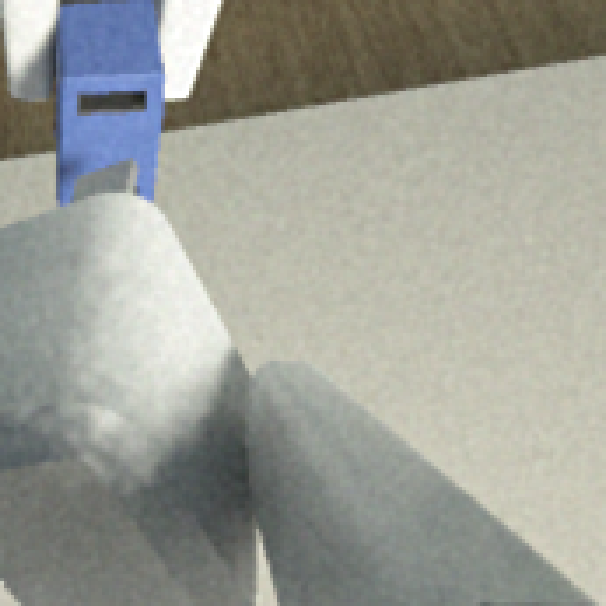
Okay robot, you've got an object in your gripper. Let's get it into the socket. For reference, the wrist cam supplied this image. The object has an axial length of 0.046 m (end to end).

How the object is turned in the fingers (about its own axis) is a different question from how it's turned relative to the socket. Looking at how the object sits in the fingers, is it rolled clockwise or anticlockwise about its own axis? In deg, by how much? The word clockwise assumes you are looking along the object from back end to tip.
anticlockwise, 27.6 deg
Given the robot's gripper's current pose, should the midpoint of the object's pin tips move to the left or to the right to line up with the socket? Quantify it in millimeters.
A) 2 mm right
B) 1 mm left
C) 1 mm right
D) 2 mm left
D
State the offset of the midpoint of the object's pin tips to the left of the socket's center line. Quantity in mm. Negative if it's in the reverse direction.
-2
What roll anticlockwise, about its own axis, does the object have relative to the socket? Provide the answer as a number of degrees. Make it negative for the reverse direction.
27.6
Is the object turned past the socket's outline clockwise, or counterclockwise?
counterclockwise
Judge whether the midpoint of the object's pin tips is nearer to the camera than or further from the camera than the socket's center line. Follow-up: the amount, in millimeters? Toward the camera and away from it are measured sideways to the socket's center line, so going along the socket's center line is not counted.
further, 1 mm
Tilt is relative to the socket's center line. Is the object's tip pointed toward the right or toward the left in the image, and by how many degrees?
Toward the right, 9.0°
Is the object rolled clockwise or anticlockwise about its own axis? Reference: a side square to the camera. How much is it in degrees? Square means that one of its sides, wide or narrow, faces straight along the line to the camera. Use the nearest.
anticlockwise, 30.5 deg
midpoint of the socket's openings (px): (108, 151)
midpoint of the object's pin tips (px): (132, 215)
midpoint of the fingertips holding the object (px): (83, 416)
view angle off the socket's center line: 34.5 deg
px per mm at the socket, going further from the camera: 7.2
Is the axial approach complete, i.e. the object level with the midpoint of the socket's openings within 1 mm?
no
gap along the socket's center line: 12 mm
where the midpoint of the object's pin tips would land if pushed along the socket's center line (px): (125, 154)
